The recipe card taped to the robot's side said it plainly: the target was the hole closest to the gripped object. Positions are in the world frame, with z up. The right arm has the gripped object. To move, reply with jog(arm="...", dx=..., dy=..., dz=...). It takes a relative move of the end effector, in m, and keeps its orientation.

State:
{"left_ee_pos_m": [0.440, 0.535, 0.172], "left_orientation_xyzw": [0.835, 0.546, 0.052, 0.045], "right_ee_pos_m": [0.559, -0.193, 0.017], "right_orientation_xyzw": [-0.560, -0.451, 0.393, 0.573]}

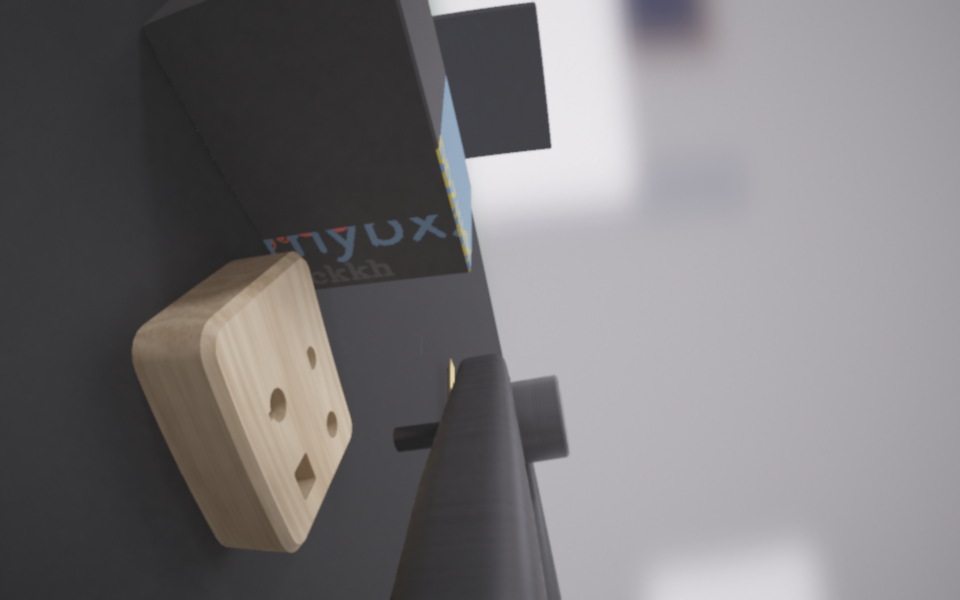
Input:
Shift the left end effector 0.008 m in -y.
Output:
jog(arm="left", dx=0.000, dy=-0.008, dz=0.000)
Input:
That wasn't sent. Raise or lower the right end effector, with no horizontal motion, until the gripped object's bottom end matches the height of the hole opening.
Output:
jog(arm="right", dx=0.000, dy=0.000, dz=-0.016)
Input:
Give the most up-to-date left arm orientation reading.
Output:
[0.835, 0.546, 0.052, 0.045]
